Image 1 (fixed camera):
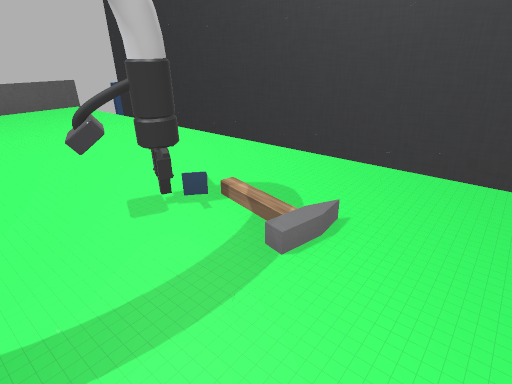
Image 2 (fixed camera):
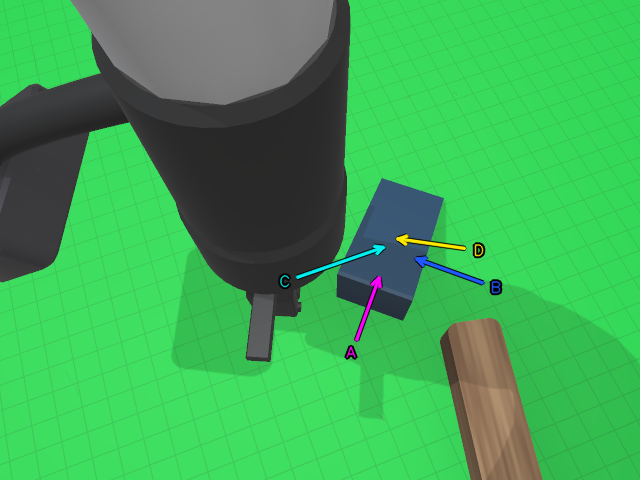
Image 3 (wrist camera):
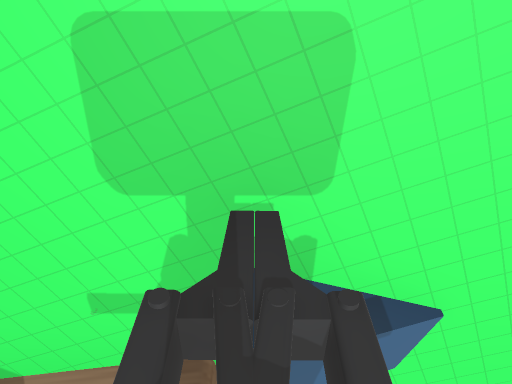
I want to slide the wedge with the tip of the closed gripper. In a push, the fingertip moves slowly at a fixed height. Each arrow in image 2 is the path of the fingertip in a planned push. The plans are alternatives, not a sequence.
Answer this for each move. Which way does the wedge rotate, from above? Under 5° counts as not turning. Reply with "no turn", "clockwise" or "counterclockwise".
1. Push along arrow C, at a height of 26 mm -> counterclockwise
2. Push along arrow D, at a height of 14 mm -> counterclockwise
